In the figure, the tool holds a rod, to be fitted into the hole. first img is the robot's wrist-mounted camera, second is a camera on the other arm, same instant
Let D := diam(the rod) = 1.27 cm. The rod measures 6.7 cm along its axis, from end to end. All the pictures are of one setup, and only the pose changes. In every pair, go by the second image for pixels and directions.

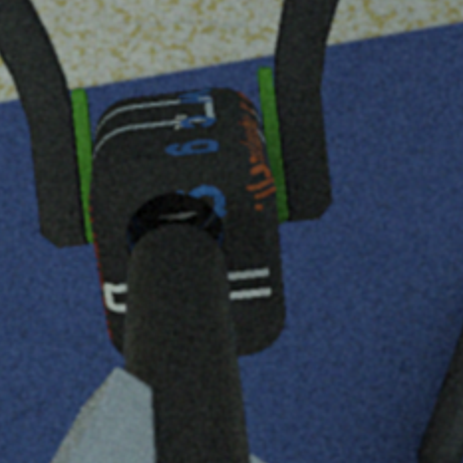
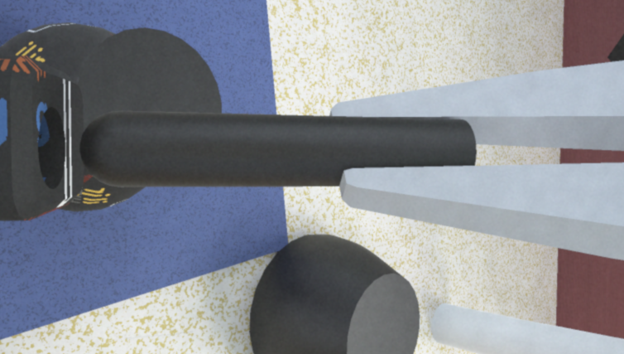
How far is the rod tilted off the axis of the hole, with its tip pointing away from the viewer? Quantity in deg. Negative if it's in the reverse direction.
0.0
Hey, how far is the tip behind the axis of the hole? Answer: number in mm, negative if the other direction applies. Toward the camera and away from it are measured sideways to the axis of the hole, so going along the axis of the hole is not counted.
0
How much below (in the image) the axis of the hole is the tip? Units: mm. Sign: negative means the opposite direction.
0

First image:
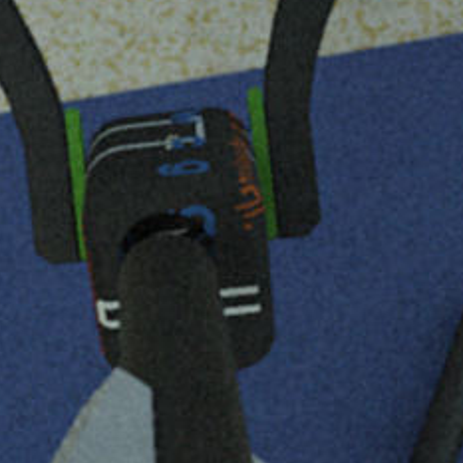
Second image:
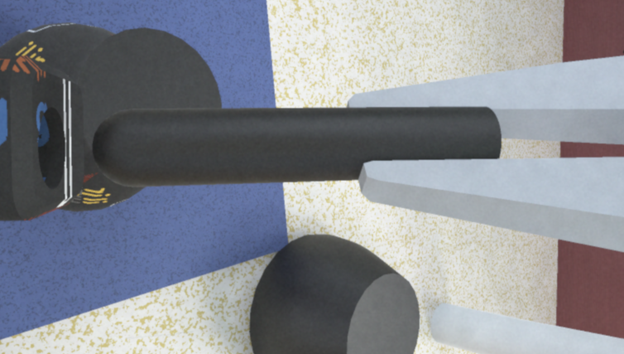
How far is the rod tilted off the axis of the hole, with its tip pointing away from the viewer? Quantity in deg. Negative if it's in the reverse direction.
1.8
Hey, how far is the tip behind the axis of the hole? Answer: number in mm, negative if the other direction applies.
-2
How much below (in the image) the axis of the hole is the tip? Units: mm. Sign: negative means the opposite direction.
0

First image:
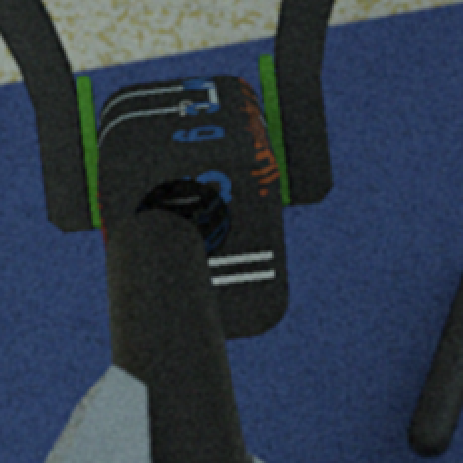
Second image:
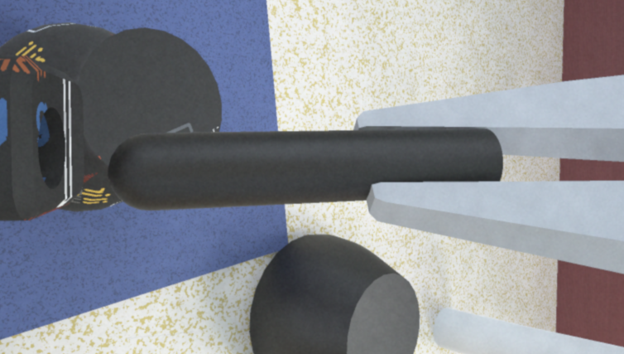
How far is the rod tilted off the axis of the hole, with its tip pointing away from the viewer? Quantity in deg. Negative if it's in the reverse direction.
-1.7
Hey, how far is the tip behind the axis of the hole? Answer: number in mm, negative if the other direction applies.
-2
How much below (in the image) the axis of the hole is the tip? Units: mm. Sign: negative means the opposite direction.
4

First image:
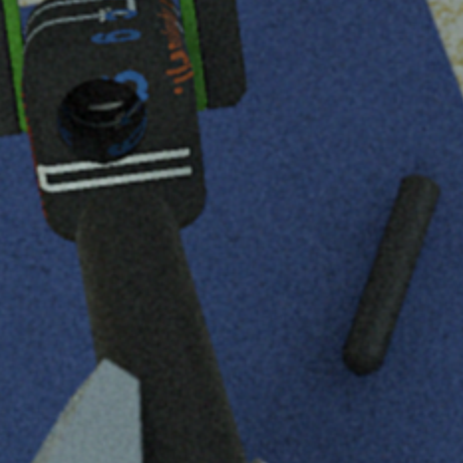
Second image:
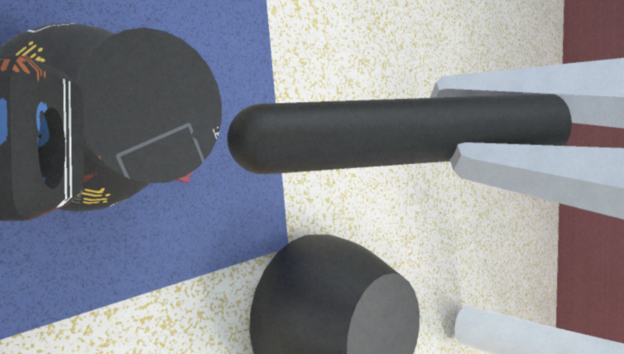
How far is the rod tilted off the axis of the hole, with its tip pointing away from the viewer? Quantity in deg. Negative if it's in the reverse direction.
-4.2
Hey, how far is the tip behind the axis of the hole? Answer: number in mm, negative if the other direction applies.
1
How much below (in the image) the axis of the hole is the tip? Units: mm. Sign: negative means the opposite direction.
-2

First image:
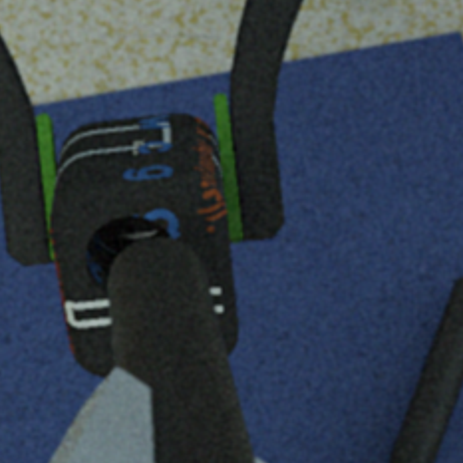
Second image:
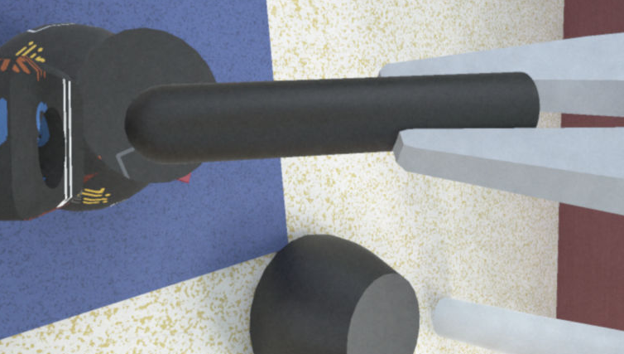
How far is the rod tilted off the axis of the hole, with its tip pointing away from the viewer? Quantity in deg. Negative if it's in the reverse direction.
2.5
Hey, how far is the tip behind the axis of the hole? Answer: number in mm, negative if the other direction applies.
-4
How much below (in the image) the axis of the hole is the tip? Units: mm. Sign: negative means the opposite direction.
-4
